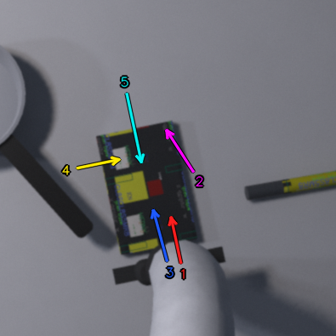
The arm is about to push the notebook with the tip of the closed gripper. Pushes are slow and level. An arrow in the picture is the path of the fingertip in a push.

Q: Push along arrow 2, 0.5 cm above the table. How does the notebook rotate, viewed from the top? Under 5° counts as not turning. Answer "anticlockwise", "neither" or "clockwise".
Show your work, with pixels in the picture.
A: The push goes from (193, 171) to (166, 130).
In the picture, it goes mostly up.
The center of mass is at (146, 187).
The push's line passes right of the center of mass.
Pushing up, right of the center of mass, turns it counterclockwise.
Answer: anticlockwise
